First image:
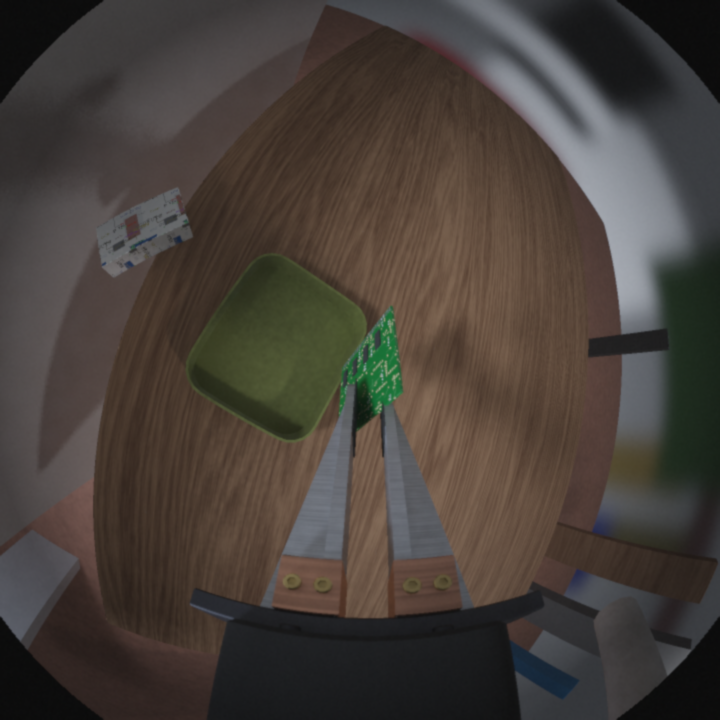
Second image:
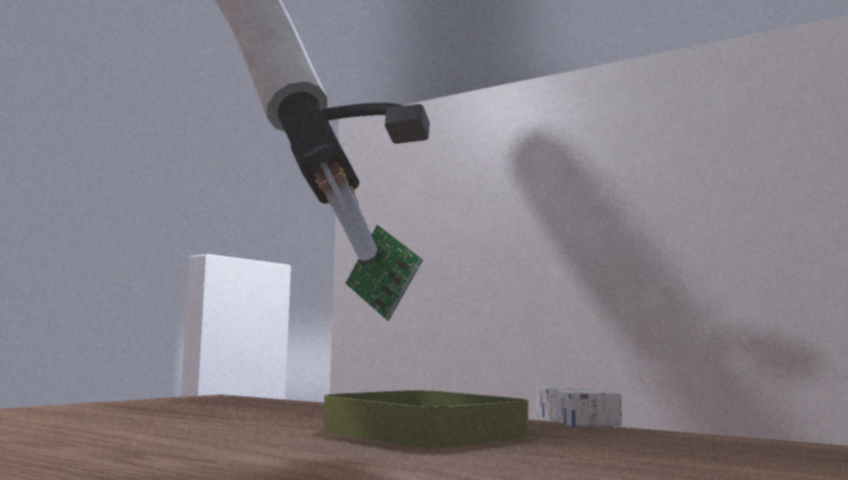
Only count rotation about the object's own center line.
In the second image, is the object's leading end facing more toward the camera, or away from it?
toward
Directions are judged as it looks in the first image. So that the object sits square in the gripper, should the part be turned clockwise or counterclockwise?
counterclockwise
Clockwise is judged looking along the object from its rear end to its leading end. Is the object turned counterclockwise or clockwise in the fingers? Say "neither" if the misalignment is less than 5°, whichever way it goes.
clockwise
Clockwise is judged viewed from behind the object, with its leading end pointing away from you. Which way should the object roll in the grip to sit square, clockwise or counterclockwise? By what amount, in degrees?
30° counterclockwise
